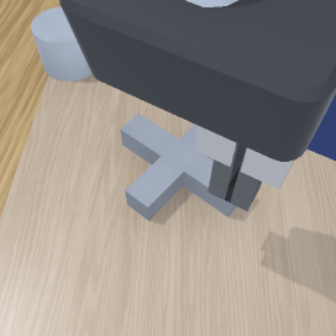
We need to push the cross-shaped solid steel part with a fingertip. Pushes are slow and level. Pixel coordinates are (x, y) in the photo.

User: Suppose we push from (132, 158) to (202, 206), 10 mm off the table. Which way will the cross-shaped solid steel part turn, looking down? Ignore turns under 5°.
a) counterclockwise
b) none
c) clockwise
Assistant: a
